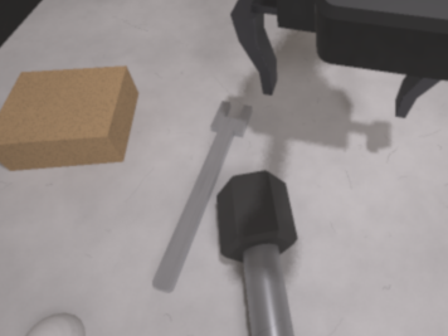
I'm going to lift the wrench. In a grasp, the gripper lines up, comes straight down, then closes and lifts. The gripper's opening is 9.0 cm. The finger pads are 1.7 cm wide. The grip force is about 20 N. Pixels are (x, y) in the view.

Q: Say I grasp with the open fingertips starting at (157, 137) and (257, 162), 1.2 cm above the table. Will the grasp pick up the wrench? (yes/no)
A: no
